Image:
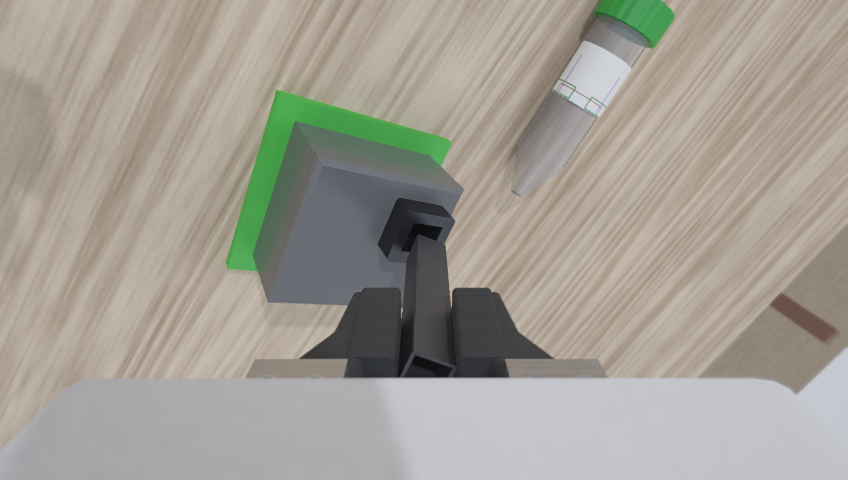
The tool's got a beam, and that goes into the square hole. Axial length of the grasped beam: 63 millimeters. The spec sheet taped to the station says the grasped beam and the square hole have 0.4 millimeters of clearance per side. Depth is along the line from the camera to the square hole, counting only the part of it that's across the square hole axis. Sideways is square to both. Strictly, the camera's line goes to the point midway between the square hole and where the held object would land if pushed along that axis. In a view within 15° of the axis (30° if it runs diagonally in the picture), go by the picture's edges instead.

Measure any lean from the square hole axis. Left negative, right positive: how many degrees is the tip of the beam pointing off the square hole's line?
14°
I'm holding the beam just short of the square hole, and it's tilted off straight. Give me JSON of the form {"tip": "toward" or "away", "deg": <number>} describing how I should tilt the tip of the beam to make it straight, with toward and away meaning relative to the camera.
{"tip": "toward", "deg": 26}
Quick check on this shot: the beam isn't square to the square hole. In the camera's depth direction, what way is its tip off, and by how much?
Away from the camera, 26°
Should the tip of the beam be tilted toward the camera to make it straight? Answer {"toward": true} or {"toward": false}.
{"toward": true}
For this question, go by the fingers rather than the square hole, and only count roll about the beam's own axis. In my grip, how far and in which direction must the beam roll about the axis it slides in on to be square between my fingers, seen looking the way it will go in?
23° counterclockwise
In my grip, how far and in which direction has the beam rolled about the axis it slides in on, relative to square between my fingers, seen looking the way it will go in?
23° clockwise
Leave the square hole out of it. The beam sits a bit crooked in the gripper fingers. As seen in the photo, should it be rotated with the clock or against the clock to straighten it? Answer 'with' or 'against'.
against
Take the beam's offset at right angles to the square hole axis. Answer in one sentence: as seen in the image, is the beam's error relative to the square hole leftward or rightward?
Its error is leftward.
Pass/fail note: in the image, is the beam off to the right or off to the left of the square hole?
Off to the left
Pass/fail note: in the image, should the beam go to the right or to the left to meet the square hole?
To the right
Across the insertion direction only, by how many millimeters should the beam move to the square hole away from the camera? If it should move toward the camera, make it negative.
-1.0 mm
